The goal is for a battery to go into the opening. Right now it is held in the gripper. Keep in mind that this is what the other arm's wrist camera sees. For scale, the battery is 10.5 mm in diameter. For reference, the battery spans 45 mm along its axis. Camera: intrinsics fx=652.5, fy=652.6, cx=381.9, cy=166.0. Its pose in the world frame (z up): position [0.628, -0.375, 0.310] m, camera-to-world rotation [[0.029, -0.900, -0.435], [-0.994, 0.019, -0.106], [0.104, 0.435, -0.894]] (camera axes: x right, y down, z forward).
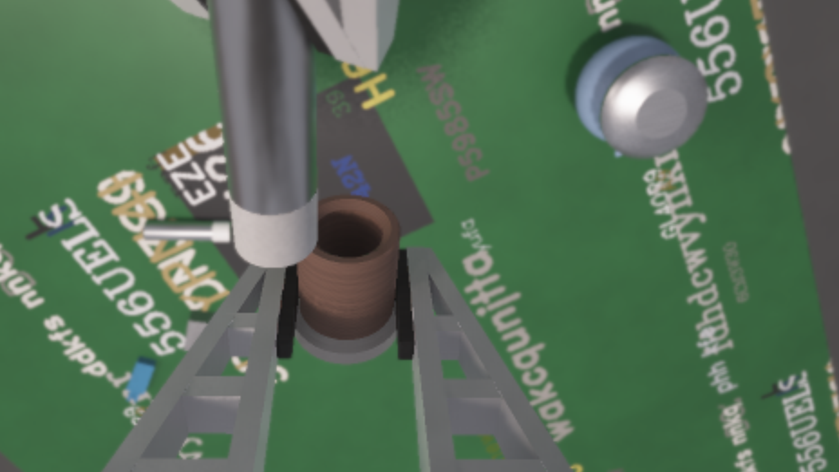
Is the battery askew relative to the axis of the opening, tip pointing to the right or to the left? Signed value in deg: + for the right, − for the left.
-0.3
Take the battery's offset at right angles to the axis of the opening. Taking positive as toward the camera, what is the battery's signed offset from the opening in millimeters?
+14.7 mm
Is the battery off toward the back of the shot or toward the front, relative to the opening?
Toward the front
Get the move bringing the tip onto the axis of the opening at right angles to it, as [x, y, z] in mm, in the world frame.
[3.1, -10.3, -14.3]
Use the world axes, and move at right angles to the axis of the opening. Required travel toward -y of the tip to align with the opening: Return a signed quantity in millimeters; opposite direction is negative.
+10.3
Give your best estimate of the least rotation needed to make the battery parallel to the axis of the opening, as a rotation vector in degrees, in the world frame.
[0, 0, 0]
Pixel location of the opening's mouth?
[348, 226]
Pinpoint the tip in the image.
[276, 240]
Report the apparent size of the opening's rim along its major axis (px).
69
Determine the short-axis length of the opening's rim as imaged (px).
48
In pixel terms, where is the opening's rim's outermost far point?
[347, 203]
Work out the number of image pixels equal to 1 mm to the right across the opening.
6.3
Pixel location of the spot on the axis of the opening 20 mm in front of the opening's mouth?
[351, 122]
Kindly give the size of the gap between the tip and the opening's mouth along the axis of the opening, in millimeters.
11.8
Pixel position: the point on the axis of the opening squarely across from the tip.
[350, 168]
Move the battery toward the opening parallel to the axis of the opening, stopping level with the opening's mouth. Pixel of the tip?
[280, 300]
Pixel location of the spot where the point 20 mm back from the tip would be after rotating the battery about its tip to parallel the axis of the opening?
[267, 109]
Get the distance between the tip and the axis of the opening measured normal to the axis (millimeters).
17.9
